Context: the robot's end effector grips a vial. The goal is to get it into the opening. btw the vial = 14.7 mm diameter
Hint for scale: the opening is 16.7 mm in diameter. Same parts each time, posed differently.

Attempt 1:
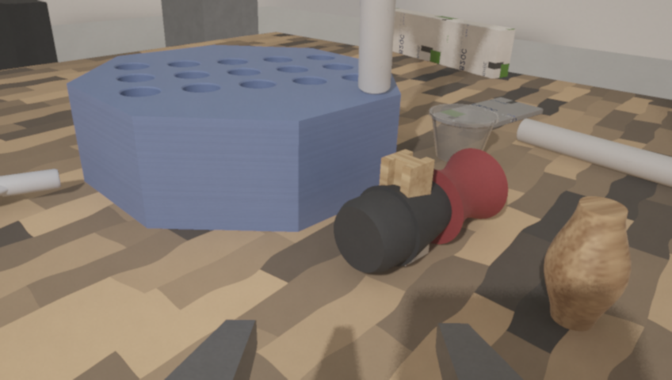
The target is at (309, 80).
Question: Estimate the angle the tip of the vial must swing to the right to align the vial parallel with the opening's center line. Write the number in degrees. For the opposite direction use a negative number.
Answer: -2
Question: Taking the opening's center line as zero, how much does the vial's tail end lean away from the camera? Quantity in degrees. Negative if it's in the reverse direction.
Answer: -15
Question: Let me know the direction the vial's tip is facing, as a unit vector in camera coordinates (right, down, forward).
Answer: [0.01, 0.77, 0.64]

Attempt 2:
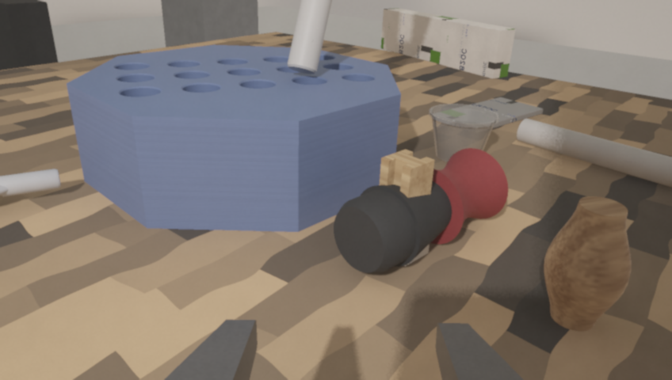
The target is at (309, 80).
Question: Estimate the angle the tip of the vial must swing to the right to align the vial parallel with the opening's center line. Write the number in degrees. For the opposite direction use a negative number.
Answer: 12
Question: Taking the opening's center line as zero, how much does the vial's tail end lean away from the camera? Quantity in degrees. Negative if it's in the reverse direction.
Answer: 22
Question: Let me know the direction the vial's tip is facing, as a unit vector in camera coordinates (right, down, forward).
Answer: [-0.22, 0.98, 0.03]

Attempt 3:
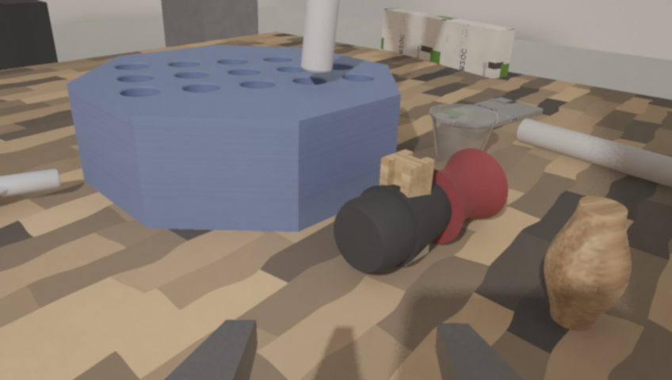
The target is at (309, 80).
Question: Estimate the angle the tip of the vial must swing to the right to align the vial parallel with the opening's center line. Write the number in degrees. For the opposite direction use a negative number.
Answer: 5
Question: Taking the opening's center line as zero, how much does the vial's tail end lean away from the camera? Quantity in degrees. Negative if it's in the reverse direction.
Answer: 2
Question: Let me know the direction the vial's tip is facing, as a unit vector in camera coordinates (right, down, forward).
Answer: [-0.12, 0.92, 0.38]

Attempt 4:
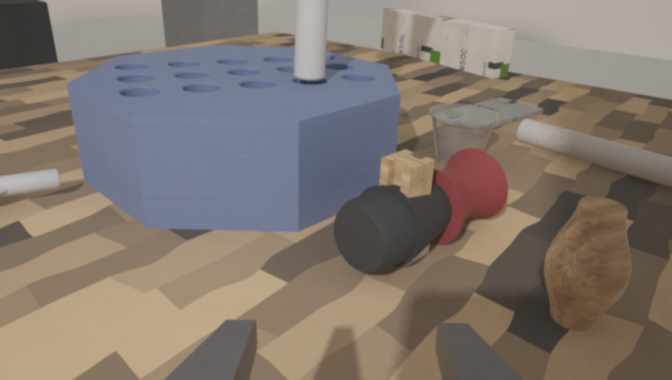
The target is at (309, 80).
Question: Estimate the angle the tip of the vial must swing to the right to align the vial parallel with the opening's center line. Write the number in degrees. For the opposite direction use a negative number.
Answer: 2
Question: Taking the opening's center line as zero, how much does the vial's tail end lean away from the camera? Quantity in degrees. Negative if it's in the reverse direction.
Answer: 3
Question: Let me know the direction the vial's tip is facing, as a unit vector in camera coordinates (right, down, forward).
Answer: [-0.06, 0.93, 0.37]

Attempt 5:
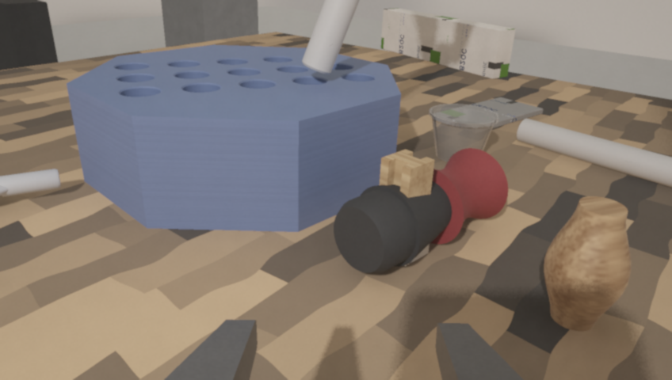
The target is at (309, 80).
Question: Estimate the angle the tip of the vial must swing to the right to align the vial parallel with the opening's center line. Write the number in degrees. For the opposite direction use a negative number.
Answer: 20
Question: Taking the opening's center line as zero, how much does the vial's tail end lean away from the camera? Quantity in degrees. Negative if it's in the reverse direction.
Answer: 3
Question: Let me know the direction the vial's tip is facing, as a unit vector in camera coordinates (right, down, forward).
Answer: [-0.38, 0.87, 0.33]

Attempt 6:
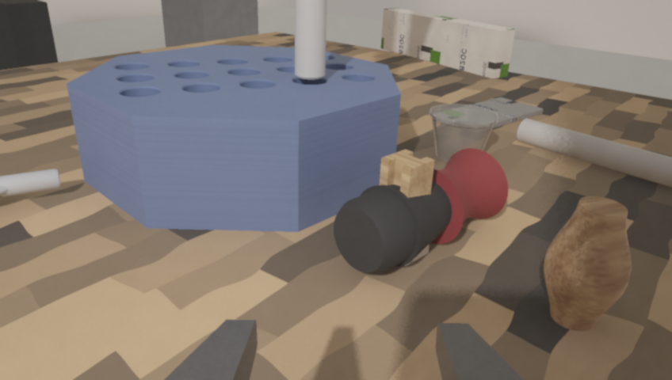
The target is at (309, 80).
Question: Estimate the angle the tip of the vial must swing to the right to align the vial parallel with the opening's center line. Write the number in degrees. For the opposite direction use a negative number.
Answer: 0
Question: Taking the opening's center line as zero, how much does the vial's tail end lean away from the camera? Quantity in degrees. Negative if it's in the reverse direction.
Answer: 0
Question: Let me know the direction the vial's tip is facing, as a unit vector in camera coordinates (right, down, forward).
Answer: [-0.04, 0.91, 0.42]

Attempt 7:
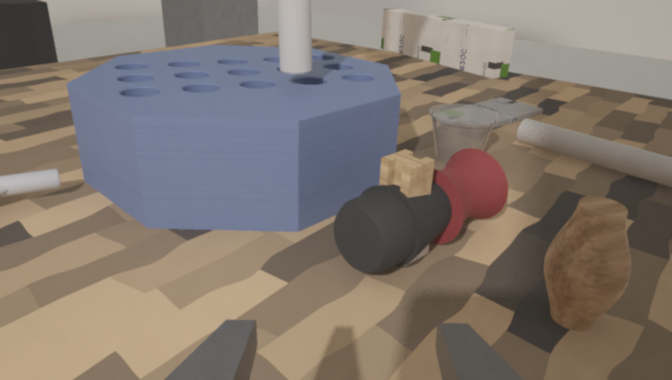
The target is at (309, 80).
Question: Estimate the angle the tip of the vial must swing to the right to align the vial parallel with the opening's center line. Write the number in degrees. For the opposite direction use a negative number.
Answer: -2
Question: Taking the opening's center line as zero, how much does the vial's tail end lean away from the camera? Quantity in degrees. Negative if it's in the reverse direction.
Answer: 1
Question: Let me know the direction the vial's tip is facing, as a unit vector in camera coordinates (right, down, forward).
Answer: [-0.01, 0.91, 0.41]
